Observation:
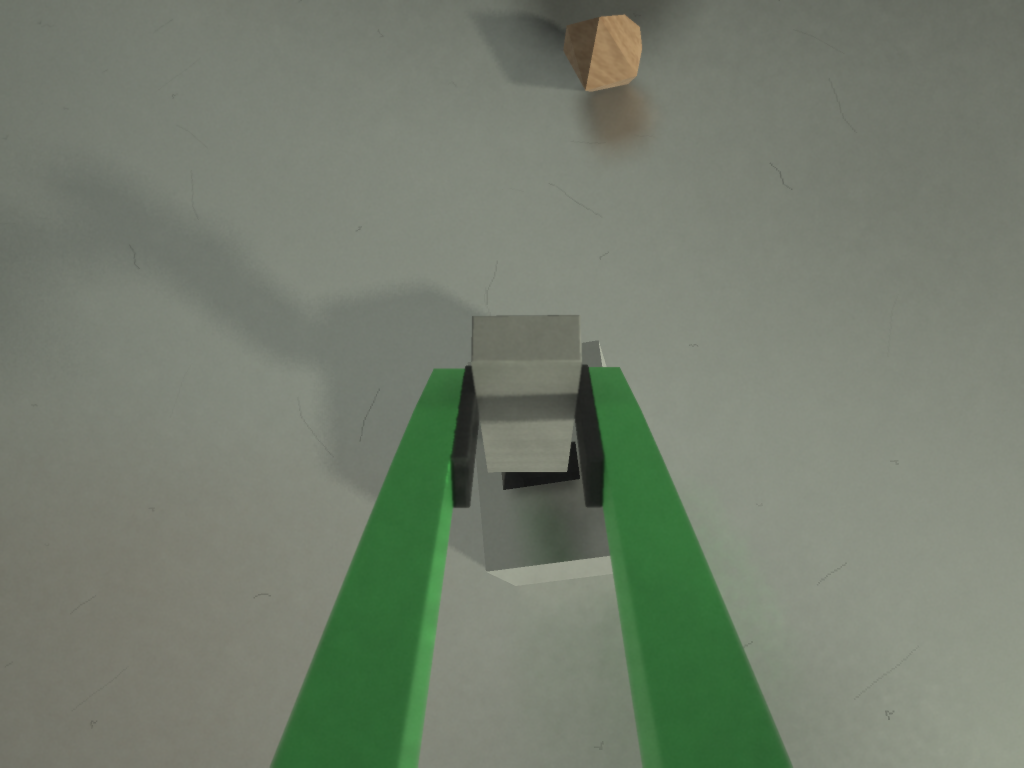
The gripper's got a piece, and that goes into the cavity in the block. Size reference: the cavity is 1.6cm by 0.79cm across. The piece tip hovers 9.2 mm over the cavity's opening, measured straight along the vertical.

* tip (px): (527, 454)
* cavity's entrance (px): (539, 465)
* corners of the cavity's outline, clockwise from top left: (499, 452), (575, 441), (580, 479), (503, 490)
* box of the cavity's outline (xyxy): [499, 441, 580, 490]
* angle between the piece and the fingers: 47 degrees
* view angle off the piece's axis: 18 degrees
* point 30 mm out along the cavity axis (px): (509, 426)
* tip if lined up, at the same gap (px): (531, 455)
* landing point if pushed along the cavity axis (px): (535, 464)
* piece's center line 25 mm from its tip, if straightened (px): (499, 419)
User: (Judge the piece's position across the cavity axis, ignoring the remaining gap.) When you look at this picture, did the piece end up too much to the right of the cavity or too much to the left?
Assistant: left
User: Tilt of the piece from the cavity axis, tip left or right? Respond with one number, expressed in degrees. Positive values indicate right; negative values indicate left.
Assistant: -11
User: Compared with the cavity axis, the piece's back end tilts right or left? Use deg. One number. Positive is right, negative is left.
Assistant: +11
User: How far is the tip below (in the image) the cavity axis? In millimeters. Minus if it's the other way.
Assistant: -0.2
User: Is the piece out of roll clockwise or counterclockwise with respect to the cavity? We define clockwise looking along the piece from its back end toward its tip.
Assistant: clockwise
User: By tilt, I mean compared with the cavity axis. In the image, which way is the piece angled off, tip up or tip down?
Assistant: Tip down
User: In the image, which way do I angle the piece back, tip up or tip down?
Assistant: Tip up
